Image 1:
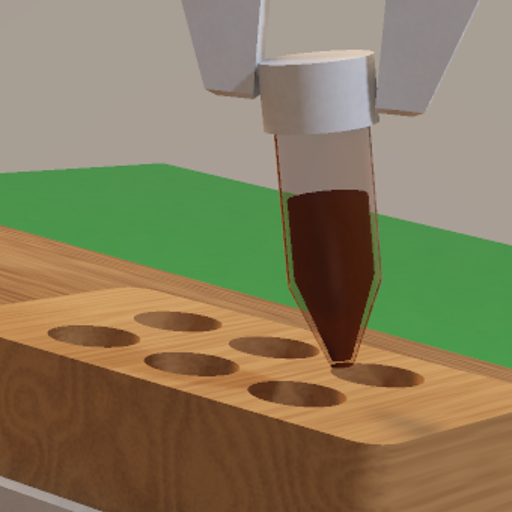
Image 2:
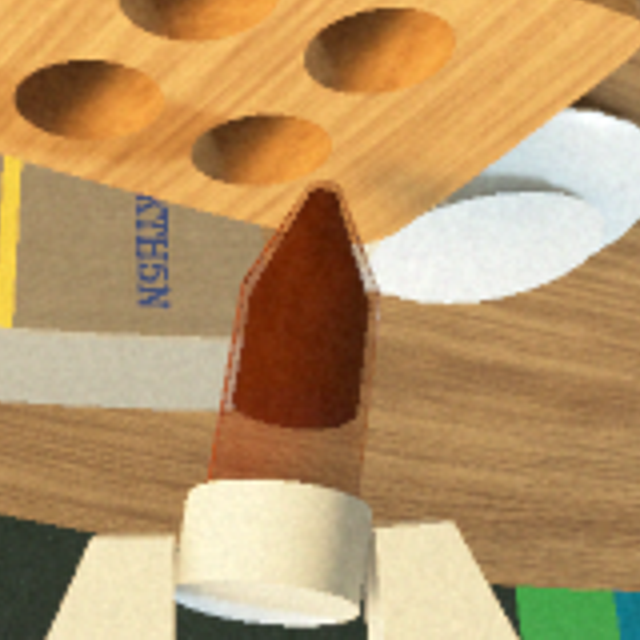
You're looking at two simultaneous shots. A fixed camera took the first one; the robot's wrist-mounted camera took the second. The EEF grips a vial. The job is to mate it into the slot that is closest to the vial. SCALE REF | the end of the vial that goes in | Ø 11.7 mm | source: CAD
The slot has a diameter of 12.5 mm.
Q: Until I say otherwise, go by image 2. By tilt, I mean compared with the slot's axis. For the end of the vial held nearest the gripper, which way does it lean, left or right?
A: left
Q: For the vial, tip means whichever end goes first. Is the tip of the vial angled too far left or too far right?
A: Too far right
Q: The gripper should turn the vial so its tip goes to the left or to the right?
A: So the tip goes to the left.
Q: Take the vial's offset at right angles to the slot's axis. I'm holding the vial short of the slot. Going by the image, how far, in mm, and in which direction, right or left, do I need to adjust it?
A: 5.2 mm, left
